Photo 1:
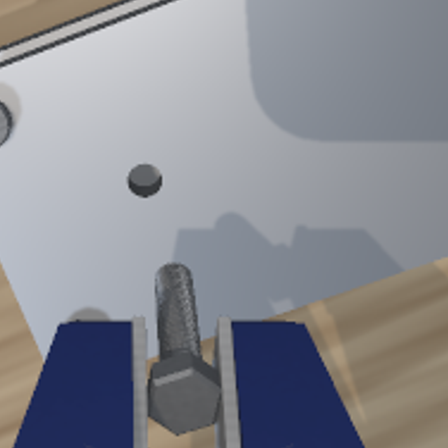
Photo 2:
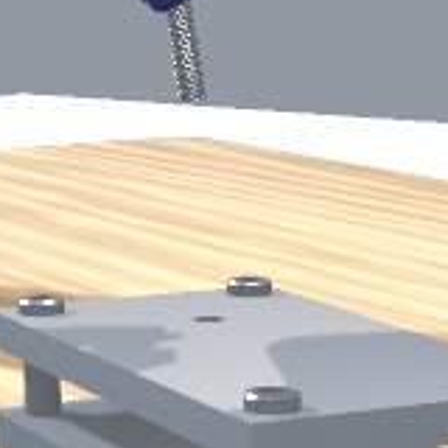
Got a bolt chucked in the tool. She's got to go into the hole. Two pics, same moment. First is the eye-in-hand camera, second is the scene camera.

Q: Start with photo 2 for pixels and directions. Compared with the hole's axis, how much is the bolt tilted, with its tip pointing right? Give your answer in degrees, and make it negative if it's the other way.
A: 8
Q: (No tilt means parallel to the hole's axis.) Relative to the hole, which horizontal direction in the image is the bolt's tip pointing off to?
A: Right
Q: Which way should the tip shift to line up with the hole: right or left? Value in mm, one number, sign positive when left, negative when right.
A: -1.6
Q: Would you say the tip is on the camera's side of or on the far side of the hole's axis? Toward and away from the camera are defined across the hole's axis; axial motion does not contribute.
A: camera's side
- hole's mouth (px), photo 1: (144, 180)
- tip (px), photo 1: (173, 278)
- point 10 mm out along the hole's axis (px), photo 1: (146, 204)
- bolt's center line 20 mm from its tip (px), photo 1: (183, 388)
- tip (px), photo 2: (192, 99)
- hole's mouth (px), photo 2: (208, 319)
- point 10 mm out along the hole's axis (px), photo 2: (207, 244)
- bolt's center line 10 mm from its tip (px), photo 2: (181, 25)
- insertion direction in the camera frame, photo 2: [0.02, 1.00, -0.01]
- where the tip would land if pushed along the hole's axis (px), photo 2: (196, 322)
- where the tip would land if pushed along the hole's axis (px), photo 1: (163, 194)
